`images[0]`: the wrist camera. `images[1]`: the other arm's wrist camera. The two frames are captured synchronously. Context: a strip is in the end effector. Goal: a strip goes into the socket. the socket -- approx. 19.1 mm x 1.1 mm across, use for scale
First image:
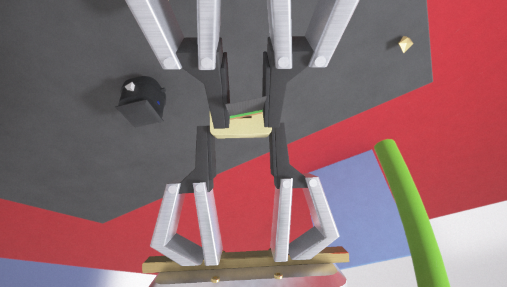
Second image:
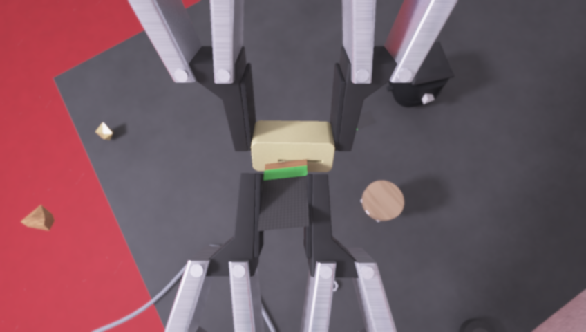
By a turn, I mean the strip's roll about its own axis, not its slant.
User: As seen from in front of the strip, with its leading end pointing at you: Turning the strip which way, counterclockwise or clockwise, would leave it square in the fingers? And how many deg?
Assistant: counterclockwise, 11°

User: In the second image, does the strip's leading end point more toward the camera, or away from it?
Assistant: away

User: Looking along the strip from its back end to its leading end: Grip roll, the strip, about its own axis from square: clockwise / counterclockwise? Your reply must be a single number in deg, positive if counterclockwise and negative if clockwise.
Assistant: 11
